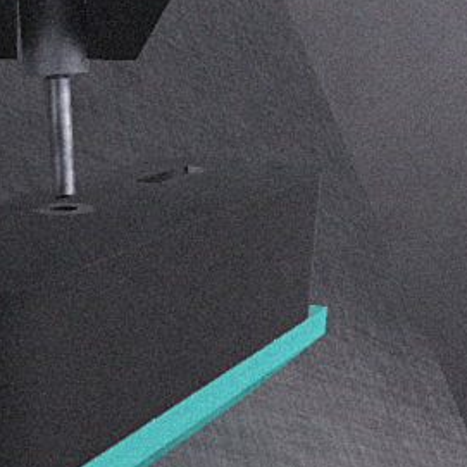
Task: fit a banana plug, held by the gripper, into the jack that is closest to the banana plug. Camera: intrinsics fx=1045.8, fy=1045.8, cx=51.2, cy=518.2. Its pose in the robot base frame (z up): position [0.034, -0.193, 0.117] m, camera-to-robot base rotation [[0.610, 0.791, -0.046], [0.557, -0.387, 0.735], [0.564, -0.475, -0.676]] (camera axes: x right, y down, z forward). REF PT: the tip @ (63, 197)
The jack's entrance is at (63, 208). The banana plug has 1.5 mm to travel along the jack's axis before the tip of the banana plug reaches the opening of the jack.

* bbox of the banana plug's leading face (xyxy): [54, 196, 71, 198]
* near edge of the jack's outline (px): (63, 211)
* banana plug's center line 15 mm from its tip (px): (57, 95)
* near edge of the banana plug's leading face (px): (63, 198)
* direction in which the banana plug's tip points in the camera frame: [0.06, 0.92, 0.38]
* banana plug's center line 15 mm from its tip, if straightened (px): (61, 95)
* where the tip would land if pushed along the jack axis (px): (63, 207)
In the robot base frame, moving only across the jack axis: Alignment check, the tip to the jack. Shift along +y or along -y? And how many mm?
-y, 1 mm
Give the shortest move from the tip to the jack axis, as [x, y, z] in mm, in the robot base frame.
[0.6, -1.1, 0.5]
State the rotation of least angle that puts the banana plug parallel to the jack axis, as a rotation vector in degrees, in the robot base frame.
[2, 5, 2]
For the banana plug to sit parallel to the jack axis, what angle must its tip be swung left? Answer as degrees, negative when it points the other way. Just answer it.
3
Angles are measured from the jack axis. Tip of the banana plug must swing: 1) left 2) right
1
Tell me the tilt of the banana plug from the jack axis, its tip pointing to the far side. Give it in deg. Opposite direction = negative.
-4
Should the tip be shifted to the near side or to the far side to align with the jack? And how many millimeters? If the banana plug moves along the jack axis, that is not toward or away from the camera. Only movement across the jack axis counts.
near side, 1 mm
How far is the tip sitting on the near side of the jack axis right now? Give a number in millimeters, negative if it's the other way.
-1
